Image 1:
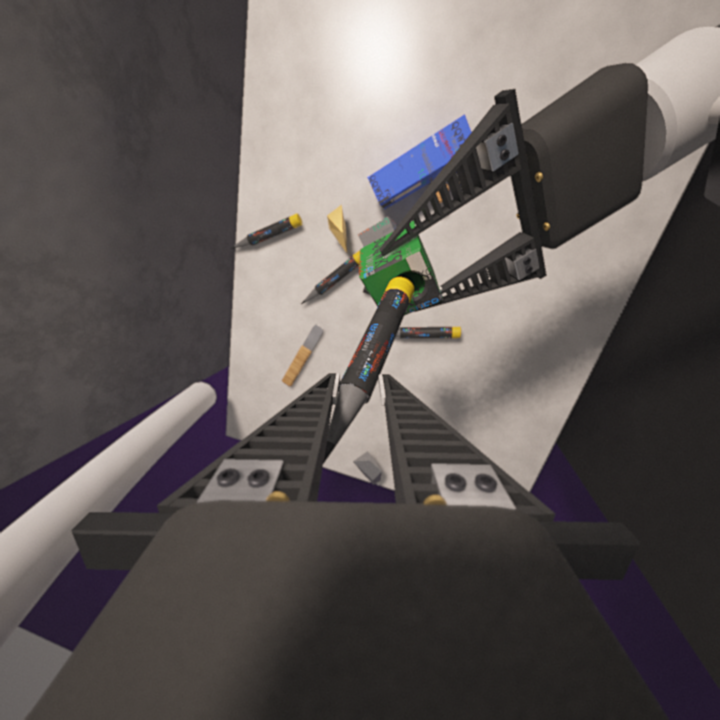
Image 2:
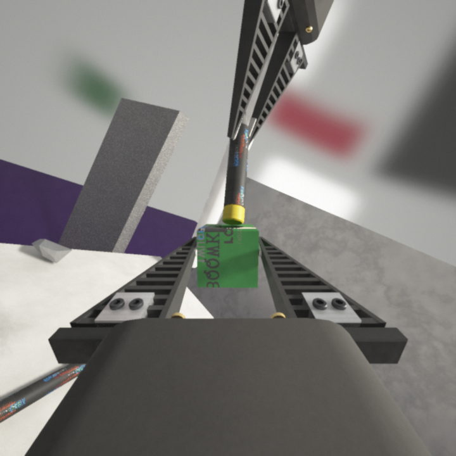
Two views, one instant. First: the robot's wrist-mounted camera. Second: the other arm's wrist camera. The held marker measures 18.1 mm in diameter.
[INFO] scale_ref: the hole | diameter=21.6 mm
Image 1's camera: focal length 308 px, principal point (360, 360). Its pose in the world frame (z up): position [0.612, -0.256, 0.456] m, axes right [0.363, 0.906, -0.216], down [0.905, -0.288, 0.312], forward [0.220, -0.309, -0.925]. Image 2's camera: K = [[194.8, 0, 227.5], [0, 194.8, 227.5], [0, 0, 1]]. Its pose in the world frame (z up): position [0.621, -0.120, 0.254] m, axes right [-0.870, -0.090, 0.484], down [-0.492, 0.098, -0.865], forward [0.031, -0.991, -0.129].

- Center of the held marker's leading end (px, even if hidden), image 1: (401, 287)
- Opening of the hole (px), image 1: (409, 286)
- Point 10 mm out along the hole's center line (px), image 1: (411, 294)
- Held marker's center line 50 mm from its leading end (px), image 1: (378, 338)
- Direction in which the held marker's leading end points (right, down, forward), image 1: [0.35, -0.73, 0.58]
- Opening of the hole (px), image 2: (228, 226)
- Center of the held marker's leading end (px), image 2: (232, 222)
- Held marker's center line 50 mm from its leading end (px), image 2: (237, 169)
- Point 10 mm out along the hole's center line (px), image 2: (228, 214)
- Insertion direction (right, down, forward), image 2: [-0.01, 1.00, 0.10]
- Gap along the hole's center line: 3.0 mm
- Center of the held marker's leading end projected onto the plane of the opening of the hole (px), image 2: (232, 226)
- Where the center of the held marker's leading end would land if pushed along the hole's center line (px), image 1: (401, 285)

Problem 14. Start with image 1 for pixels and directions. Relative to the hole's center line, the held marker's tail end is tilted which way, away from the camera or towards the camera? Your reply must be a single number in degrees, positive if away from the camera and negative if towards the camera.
1.1

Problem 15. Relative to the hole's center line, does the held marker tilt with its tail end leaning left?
Yes

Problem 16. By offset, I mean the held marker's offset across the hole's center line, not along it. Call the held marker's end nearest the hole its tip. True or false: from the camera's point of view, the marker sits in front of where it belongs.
True

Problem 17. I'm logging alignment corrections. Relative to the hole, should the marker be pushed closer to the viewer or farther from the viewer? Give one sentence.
It should be pushed farther from the viewer.

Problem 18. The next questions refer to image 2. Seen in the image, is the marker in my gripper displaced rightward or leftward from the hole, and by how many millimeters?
Rightward, 3.8 mm
